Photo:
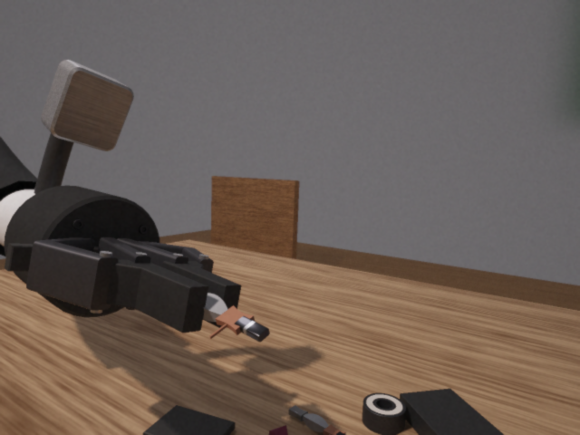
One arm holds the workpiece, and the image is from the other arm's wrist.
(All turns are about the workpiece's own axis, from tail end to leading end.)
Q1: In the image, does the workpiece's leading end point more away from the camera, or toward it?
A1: toward
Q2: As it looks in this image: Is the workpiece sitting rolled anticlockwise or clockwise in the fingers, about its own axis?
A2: anticlockwise
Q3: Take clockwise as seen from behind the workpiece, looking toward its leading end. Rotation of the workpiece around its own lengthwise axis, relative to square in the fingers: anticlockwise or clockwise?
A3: clockwise
